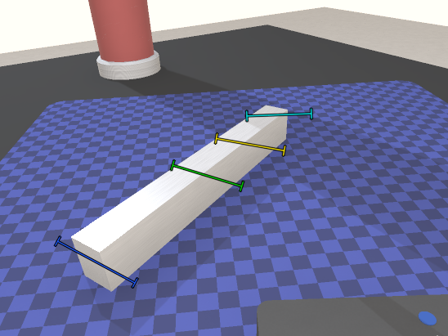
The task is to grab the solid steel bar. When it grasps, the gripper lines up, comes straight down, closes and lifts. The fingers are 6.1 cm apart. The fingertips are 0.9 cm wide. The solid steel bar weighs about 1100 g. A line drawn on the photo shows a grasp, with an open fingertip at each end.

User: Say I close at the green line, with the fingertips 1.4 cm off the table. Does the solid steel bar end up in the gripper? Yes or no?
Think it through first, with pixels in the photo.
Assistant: Open fingertips: (172, 165) and (241, 186)
Way in: clear.
The fingers overlap it by 1.5 cm from their tips.
Width at the pads: 2.1 cm
Once gripped, the pads press on it head-on.
Weight: about 1100 g
Center of mass: (208, 174), 0.2 cm horizontally from the middle of where it's gripped
The pads can hold that.
Answer: Yes
